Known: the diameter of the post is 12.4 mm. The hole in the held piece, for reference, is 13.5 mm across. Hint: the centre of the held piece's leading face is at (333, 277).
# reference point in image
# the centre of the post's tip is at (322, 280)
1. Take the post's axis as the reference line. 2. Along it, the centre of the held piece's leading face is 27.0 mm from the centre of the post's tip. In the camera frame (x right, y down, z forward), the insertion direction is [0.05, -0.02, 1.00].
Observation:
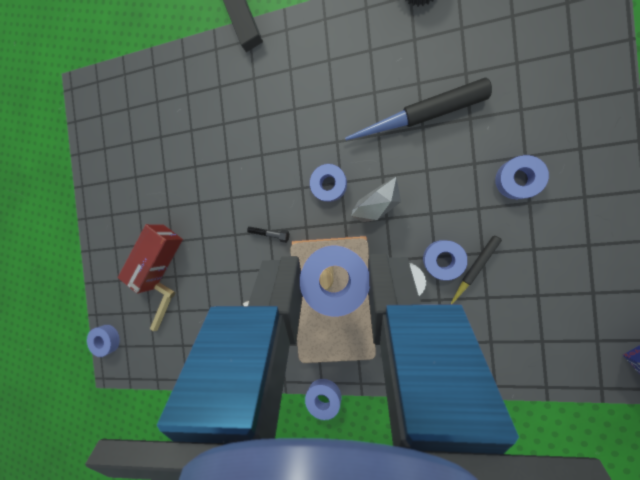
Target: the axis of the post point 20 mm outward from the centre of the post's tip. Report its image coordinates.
(320, 287)

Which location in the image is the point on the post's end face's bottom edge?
(322, 289)

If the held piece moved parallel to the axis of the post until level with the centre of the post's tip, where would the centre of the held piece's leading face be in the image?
(333, 269)

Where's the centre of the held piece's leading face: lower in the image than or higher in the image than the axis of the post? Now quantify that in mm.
higher, 5.8 mm

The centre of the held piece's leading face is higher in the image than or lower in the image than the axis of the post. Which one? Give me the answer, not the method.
higher

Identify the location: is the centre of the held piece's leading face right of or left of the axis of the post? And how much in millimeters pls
right, 6.3 mm

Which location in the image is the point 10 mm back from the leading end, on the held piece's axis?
(334, 281)

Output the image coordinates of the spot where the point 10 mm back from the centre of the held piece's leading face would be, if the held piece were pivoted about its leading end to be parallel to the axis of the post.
(333, 281)

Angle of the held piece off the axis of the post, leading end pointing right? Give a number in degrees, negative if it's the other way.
-3

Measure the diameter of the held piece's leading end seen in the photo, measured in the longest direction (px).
64 px

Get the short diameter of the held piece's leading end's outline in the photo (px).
64 px
